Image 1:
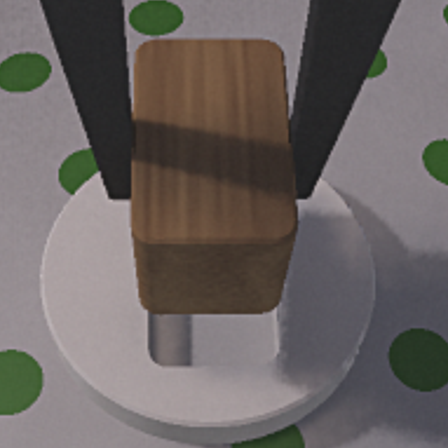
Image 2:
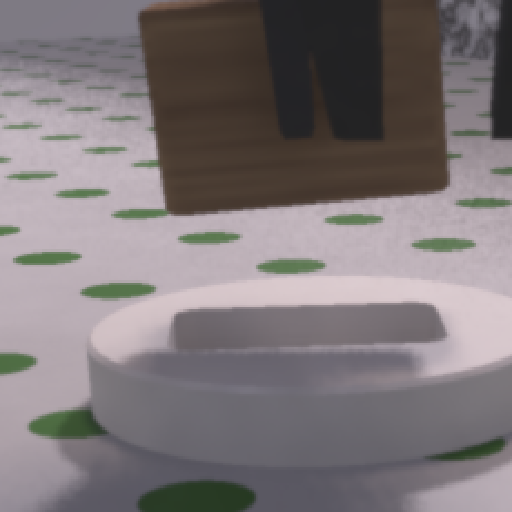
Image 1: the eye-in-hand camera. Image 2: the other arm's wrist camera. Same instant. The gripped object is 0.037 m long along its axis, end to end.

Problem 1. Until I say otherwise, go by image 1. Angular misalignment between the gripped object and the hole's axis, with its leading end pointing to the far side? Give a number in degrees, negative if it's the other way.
4
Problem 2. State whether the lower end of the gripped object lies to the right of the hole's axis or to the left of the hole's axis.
left
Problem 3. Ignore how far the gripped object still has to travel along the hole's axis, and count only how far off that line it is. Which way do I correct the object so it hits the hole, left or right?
right
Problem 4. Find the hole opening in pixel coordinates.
[210, 274]
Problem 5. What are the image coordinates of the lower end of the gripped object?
[208, 215]
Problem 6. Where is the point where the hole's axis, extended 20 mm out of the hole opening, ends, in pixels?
[211, 236]
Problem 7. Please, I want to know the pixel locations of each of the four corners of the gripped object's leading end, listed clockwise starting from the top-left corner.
[144, 131], [267, 130], [278, 312], [142, 313]
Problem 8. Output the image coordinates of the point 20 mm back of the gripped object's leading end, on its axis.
[210, 173]
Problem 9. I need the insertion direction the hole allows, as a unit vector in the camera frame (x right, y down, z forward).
[-0.02, 0.34, 0.94]
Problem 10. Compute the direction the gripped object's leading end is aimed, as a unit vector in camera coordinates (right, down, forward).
[-0.02, 0.28, 0.96]
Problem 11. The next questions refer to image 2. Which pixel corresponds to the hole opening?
[307, 324]
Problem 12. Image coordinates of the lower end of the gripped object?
[308, 190]
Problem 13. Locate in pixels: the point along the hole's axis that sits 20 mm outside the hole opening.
[303, 228]
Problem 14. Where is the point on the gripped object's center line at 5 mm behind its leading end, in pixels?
[305, 165]
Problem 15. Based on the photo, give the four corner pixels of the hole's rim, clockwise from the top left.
[174, 309], [433, 301], [451, 341], [164, 351]
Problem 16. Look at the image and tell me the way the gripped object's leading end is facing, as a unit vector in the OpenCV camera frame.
[0.08, 0.92, 0.39]
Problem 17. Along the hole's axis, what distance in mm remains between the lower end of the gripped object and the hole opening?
27.4 mm
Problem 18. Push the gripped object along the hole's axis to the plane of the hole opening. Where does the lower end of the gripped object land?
[313, 323]
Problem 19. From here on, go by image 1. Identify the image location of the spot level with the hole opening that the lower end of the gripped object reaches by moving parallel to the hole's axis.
[206, 270]
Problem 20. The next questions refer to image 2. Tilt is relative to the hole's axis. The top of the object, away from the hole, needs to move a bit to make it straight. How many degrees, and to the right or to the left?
4° to the right
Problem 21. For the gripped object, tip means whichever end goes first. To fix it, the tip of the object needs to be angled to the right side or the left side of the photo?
It needs to be angled to the left side.
